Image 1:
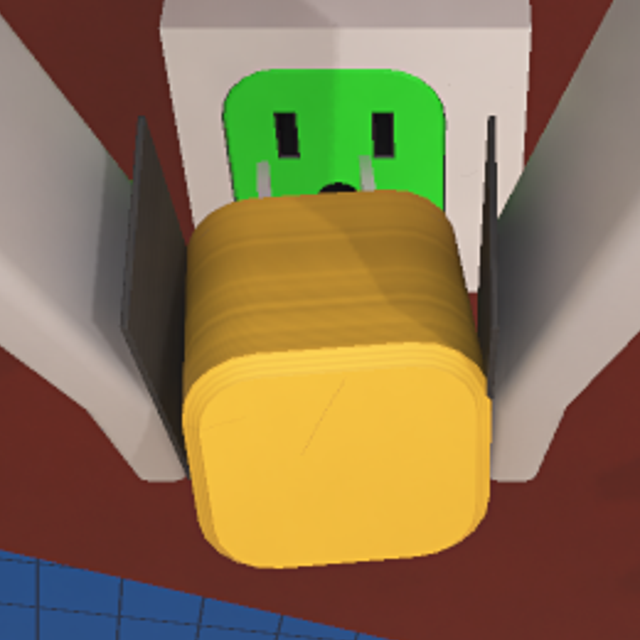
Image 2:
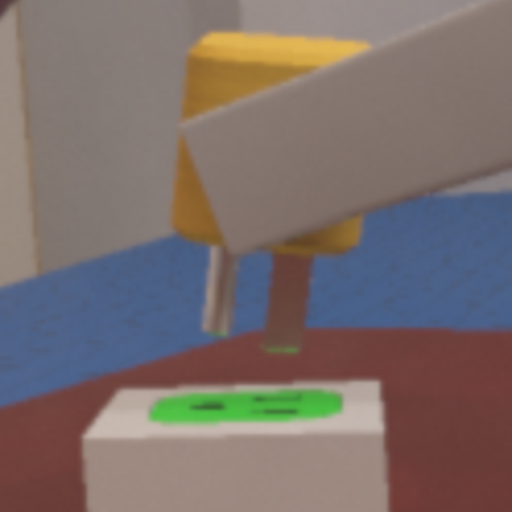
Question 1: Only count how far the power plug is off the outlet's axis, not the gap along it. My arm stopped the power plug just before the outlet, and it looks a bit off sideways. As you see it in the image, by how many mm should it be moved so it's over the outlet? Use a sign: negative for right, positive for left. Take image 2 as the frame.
+2 mm
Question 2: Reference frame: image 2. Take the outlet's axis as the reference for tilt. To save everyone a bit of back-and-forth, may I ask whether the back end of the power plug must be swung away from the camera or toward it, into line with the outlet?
Away
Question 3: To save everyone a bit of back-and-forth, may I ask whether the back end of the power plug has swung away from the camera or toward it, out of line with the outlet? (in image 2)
Toward
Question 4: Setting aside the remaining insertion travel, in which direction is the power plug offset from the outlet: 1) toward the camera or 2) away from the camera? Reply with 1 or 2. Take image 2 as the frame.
2
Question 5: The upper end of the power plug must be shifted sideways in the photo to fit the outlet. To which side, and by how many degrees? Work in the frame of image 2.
Left, 10°
